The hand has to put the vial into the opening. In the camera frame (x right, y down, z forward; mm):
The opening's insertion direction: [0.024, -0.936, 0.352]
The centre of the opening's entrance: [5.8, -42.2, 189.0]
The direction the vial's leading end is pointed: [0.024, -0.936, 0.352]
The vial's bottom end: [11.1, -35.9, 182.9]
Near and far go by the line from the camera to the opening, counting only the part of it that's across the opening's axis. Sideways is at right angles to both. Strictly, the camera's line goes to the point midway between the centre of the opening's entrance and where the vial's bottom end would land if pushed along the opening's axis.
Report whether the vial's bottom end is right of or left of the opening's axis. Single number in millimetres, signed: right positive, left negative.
+5.6
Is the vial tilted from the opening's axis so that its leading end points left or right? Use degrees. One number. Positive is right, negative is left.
0
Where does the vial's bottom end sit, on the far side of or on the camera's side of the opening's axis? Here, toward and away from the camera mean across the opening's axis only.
Camera's side
